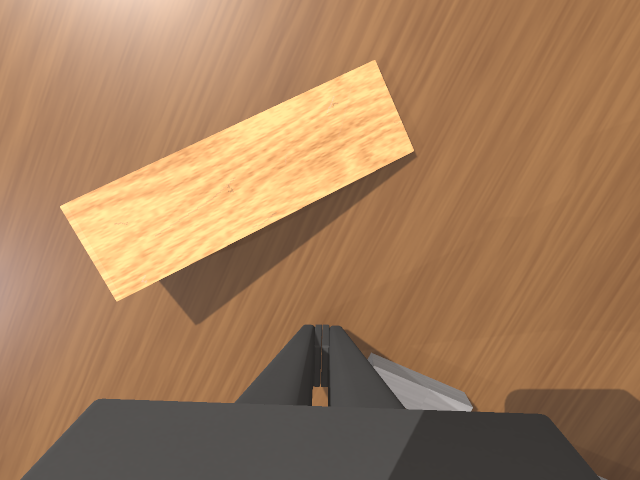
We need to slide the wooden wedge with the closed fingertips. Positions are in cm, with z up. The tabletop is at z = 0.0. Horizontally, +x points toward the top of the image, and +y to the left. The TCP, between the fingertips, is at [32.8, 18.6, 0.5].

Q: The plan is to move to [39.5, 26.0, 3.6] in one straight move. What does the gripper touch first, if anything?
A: The wooden wedge

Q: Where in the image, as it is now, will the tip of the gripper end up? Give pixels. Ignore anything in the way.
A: [29, 148]

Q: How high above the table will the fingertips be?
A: 3.6 cm
